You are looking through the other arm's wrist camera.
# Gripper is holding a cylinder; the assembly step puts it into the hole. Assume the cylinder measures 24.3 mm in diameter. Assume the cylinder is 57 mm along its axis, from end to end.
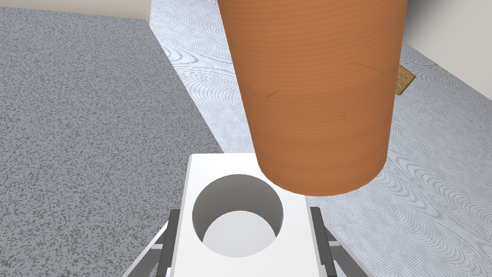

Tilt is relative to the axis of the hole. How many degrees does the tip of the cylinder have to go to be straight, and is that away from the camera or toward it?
7°, away from the camera

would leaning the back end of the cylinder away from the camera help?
no

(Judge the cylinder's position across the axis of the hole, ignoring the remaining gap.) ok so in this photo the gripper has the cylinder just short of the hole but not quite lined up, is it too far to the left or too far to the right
too far to the right

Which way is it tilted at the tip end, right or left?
right

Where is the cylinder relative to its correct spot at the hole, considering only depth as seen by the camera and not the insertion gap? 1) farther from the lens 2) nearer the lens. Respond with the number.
2

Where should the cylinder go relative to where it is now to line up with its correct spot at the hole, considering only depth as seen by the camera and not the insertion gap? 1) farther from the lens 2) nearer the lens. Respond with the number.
1

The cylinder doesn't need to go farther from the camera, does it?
Yes, it does.
